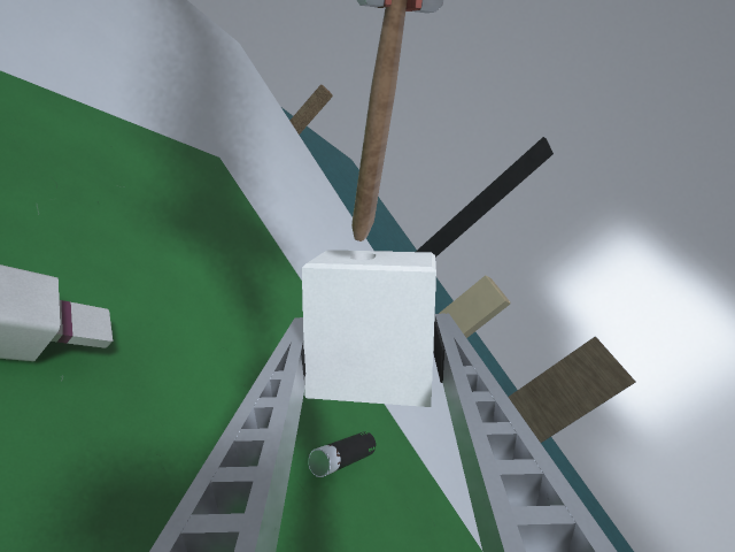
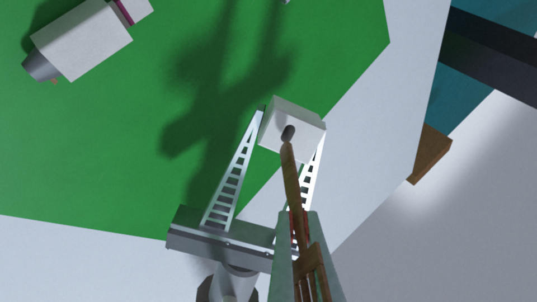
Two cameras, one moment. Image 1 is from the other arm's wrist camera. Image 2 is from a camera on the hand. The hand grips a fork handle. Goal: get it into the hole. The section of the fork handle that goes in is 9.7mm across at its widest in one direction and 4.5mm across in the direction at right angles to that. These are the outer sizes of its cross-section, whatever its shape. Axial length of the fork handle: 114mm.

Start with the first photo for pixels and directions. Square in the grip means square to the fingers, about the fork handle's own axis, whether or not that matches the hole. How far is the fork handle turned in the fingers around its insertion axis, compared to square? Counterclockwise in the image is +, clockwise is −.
-32°
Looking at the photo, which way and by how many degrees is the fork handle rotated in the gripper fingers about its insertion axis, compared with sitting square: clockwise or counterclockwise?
clockwise, 32°
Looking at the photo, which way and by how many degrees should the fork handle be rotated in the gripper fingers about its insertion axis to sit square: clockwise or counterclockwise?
counterclockwise, 32°
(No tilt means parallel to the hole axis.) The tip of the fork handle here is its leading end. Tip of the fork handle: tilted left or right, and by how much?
Left by 8°
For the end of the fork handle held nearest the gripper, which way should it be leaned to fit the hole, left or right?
left
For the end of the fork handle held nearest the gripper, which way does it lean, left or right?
right
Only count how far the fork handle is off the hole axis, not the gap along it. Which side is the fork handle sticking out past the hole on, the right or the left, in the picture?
left
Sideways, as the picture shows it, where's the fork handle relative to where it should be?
Too far left
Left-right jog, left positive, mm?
-0.8 mm
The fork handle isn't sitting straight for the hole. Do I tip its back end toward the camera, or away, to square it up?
Away
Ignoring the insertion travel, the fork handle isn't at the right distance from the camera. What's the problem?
It's too close to the camera.
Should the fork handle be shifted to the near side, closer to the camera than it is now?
No
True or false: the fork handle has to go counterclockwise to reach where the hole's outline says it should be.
True.
